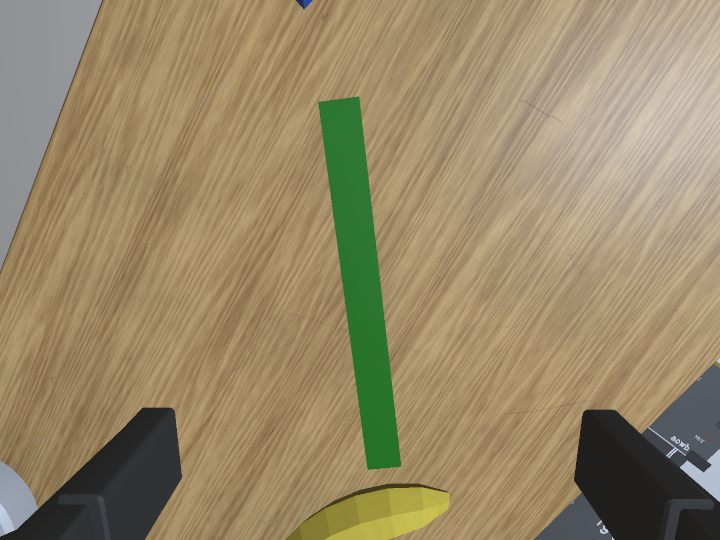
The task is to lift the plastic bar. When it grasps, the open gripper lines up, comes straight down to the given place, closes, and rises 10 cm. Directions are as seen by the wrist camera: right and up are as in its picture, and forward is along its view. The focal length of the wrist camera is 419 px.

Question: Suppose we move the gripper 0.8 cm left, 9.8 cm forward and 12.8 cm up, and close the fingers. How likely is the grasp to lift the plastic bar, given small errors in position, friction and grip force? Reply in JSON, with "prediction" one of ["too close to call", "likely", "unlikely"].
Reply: {"prediction": "too close to call"}

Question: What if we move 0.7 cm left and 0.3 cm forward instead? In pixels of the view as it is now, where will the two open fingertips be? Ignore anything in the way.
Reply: (155, 438) and (541, 441)

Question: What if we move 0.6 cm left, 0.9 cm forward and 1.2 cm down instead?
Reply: (172, 475) and (535, 477)

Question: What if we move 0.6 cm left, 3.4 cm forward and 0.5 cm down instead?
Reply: (205, 413) and (500, 414)
